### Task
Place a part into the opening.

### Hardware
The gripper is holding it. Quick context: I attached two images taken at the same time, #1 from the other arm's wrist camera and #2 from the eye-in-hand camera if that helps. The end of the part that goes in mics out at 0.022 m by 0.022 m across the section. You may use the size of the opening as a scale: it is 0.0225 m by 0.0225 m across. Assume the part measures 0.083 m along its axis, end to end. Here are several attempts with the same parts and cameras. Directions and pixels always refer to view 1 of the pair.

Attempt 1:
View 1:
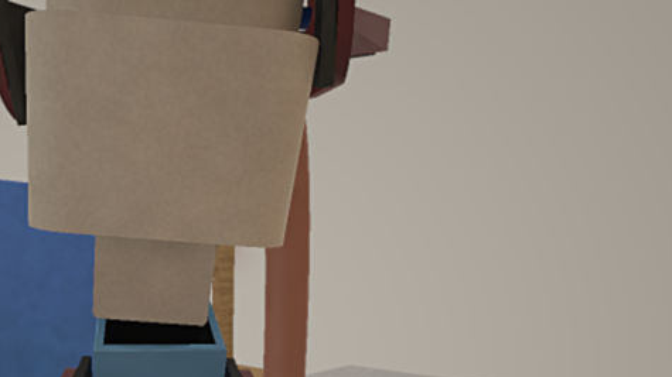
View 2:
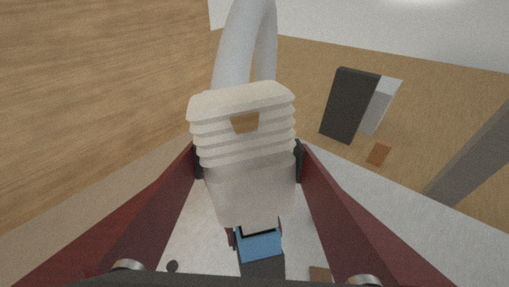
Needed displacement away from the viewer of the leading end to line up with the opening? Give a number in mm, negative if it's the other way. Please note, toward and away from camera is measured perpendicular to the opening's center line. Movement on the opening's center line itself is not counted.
0.2

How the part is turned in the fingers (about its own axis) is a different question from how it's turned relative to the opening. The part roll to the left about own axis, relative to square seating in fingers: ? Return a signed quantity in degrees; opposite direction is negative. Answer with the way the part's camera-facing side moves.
-13

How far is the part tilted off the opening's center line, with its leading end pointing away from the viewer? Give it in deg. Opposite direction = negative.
-8

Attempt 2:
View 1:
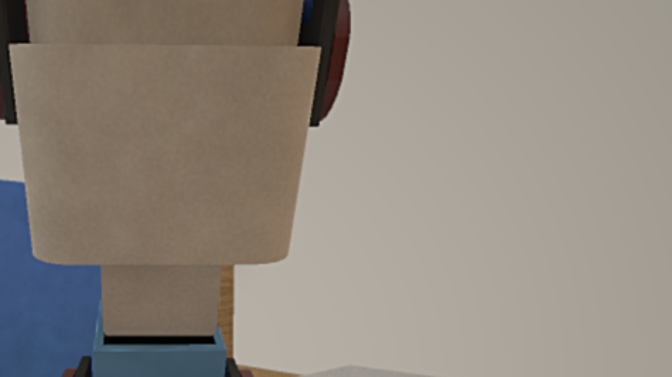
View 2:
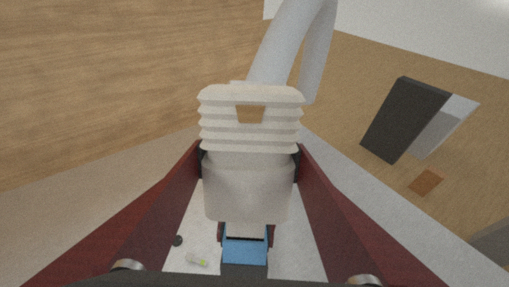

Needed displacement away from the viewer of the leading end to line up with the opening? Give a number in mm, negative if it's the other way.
0.0

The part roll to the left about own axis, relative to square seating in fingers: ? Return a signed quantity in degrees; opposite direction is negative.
0

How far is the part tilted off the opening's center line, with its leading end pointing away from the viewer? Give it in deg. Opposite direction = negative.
0

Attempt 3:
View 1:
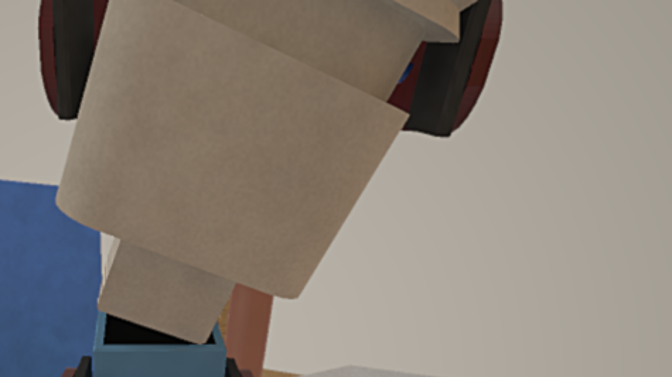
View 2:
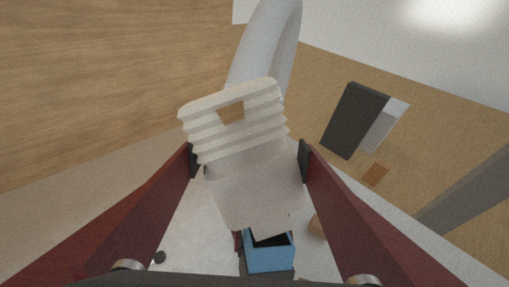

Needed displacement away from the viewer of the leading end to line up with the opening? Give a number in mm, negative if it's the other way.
1.9

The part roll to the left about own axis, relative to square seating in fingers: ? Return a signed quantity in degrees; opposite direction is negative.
-9

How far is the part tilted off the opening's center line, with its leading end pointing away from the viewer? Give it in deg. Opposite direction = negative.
3

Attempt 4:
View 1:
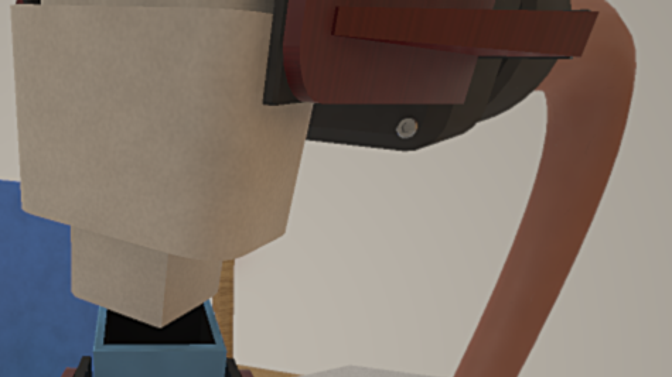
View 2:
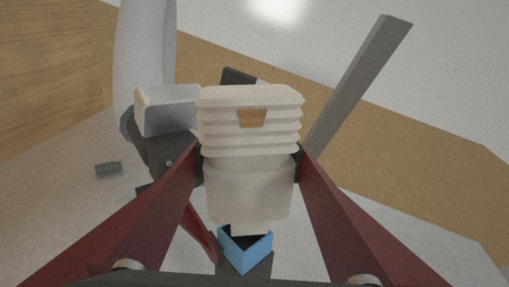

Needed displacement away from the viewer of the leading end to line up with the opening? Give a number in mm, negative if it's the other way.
0.4

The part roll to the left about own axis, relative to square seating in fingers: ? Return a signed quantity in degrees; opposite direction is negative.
-7

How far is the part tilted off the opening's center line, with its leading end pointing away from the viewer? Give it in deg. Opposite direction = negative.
0

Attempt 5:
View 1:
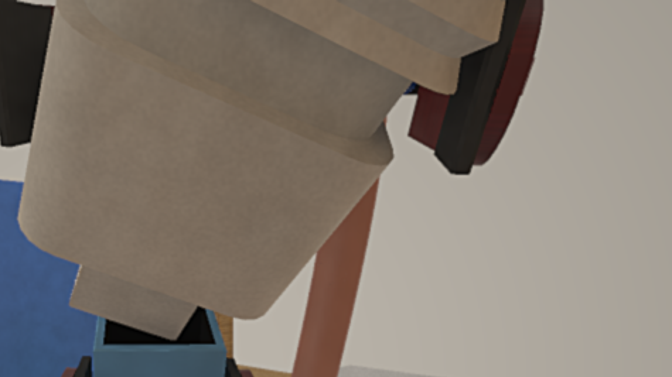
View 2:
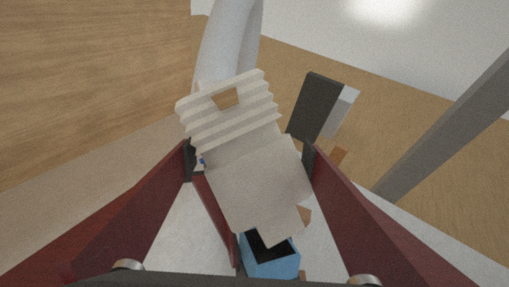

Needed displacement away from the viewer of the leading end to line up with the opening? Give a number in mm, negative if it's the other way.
-0.2

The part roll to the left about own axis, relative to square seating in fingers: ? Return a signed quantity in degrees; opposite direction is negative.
-13

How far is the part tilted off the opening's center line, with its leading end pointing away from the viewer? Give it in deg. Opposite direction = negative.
24
